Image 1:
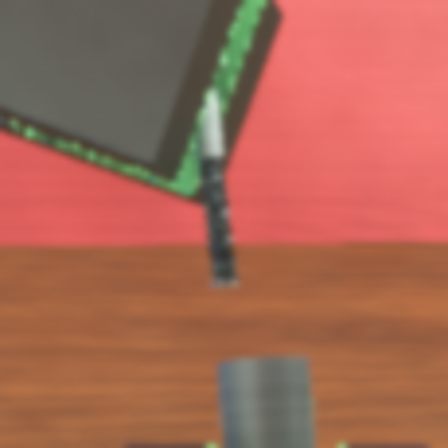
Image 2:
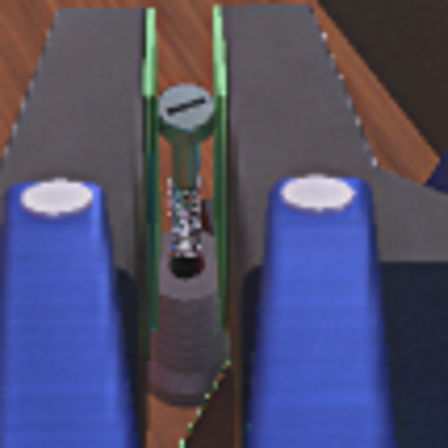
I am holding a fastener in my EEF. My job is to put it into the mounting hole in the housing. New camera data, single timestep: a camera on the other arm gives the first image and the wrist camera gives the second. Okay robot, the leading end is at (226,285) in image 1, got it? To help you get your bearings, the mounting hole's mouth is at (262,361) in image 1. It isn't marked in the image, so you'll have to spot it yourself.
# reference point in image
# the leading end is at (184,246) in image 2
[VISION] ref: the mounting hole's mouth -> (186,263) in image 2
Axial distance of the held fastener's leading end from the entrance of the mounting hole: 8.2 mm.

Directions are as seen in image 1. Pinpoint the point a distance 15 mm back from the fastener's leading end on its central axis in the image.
(207,140)

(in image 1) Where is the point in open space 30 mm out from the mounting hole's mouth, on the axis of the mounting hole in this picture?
(241,68)

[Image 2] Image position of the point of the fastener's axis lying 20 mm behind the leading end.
(185,136)

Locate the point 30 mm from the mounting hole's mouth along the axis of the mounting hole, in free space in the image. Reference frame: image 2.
(182,90)

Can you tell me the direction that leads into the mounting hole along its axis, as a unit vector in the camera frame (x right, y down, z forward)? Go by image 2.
[0.02, 0.62, 0.78]

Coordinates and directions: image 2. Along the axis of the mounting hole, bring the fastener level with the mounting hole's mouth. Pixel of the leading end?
(185,288)

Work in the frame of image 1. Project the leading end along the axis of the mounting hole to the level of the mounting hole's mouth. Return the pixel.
(232,364)

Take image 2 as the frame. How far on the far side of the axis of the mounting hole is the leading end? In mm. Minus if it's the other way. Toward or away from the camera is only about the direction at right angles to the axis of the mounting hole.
-3
